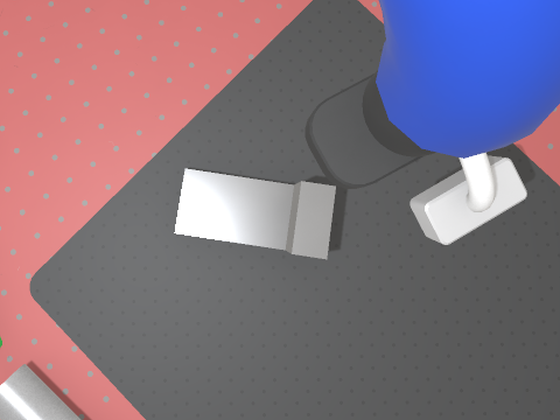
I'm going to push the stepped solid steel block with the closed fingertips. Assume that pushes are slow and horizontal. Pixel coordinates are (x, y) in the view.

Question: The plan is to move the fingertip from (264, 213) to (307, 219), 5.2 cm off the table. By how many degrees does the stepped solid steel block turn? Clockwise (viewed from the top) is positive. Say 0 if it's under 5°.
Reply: 0
